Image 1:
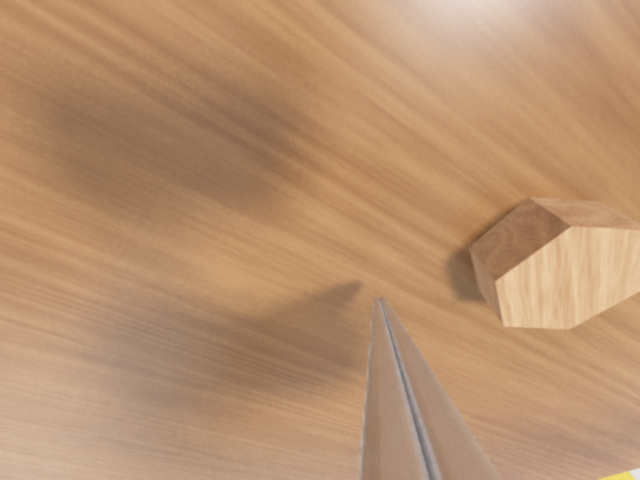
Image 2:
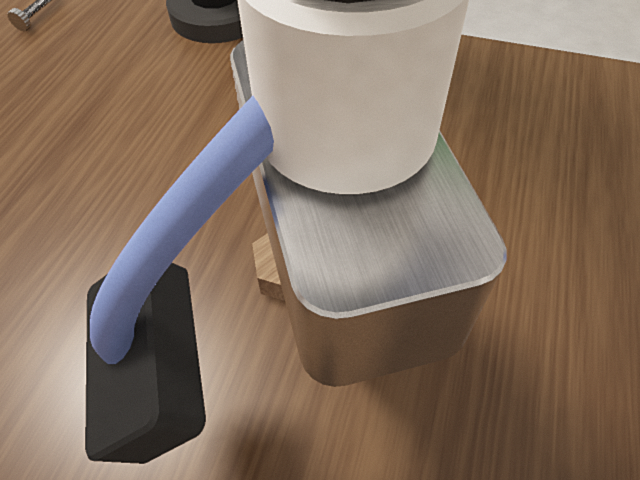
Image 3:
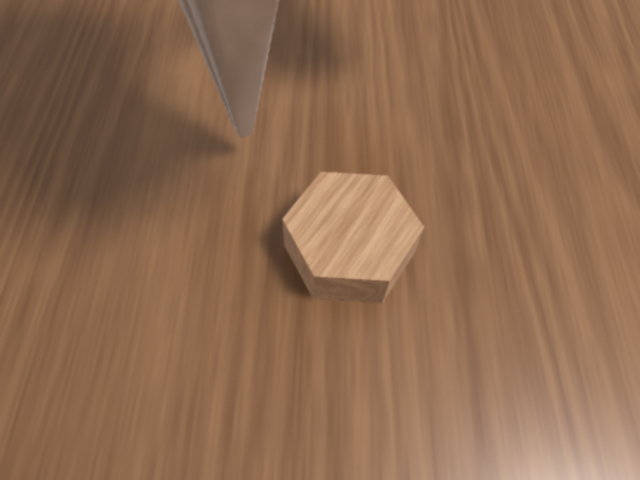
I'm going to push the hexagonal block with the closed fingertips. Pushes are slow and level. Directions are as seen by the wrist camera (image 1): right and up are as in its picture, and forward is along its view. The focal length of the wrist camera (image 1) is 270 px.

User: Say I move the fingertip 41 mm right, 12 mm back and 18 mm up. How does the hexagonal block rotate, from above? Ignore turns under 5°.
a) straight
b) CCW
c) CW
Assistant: c

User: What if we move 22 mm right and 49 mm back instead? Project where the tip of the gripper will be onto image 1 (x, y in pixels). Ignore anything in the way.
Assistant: (554, 362)

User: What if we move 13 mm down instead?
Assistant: (378, 338)

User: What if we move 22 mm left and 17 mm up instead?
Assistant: (318, 254)

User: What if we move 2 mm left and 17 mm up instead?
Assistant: (372, 254)
